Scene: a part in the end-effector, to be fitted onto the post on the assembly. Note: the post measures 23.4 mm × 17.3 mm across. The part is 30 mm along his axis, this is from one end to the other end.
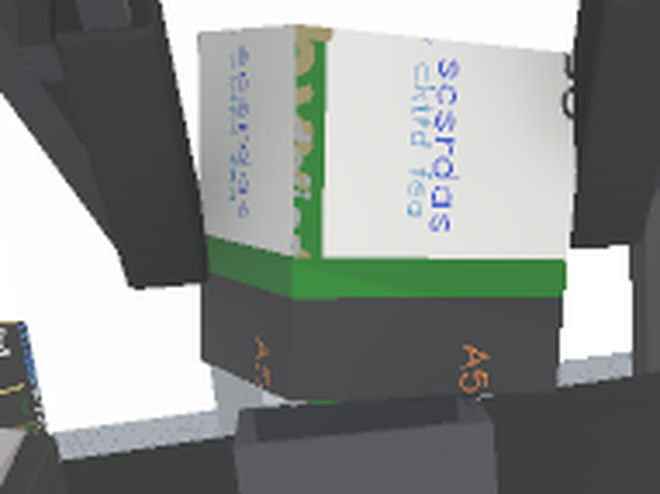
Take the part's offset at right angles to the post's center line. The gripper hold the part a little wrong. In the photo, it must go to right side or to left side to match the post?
Left side
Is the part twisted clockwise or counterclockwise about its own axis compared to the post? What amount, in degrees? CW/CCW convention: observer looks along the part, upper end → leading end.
Counterclockwise, 24 deg
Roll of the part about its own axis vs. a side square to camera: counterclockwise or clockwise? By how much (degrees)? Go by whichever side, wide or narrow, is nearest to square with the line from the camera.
Counterclockwise, 28 deg
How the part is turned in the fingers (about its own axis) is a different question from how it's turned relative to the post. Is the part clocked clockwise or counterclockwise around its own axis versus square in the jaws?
Counterclockwise
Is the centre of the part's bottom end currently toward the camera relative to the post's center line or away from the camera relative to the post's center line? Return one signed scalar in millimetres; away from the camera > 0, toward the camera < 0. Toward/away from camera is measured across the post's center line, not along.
5.0
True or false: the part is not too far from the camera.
False
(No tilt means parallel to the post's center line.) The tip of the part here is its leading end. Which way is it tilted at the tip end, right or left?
left
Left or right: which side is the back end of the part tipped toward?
Right
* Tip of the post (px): x=359, y=414
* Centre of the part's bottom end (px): x=376, y=378
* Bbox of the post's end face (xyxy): [233, 386, 493, 447]
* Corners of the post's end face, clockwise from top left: x=239, y=408, x=468, y=386, x=493, y=421, x=233, y=447
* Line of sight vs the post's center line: 78 deg
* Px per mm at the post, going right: 10.5
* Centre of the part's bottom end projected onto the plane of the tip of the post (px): x=378, y=402
